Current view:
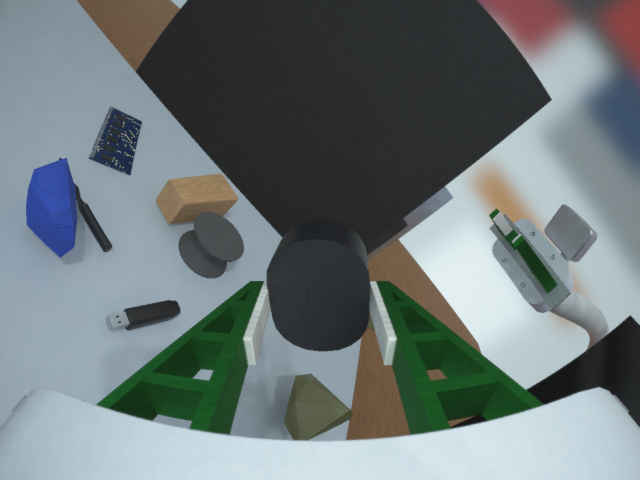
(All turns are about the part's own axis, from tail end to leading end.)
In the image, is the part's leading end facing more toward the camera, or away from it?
Away
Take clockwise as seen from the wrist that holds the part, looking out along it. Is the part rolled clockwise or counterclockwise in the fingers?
Counterclockwise
